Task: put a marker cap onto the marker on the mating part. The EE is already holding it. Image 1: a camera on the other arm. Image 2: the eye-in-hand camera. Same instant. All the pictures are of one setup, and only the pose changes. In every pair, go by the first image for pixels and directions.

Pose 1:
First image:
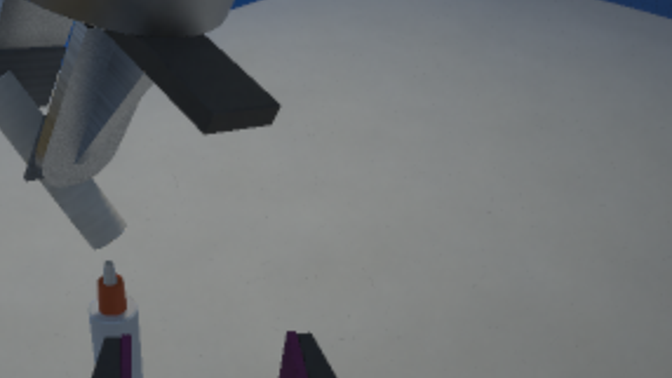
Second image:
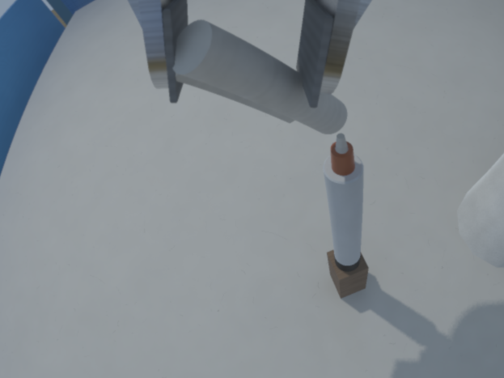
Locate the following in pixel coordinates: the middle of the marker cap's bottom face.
(110, 236)

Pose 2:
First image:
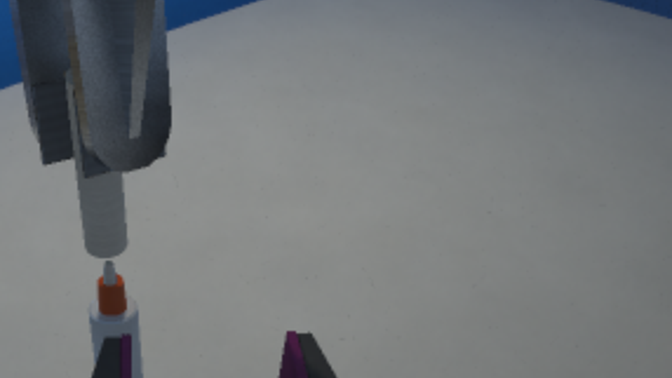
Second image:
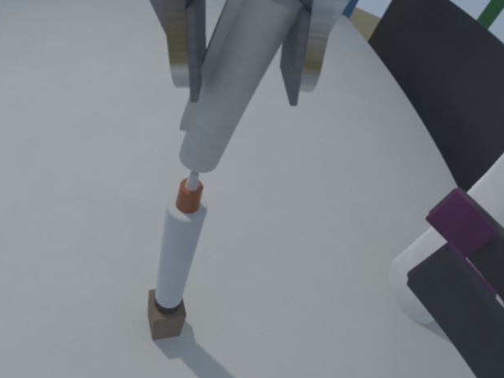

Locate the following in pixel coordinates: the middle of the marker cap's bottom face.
(106, 244)

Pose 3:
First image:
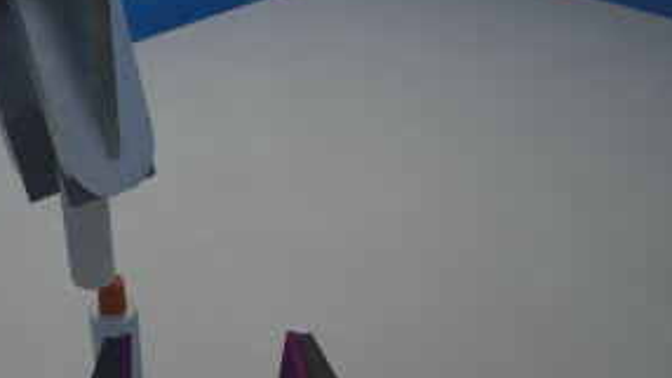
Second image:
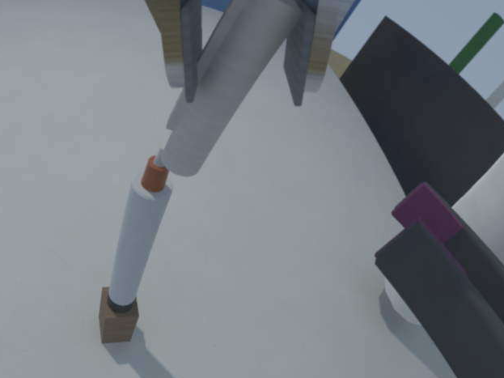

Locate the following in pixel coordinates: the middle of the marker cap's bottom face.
(93, 275)
